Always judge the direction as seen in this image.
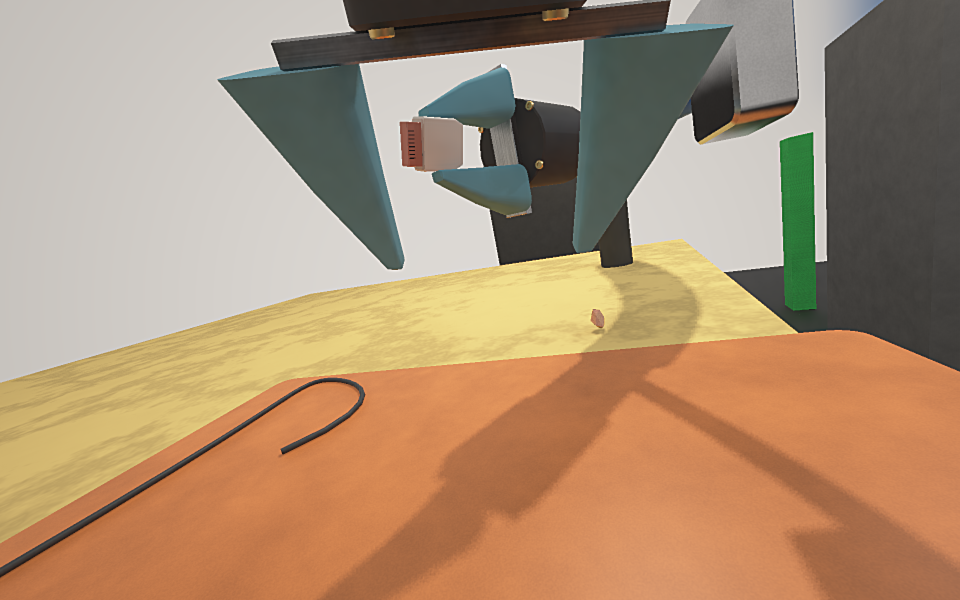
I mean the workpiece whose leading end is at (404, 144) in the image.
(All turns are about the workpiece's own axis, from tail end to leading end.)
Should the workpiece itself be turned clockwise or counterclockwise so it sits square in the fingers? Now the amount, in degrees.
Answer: 18° counterclockwise
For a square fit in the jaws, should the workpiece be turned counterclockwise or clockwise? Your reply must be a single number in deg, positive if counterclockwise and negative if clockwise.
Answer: 18
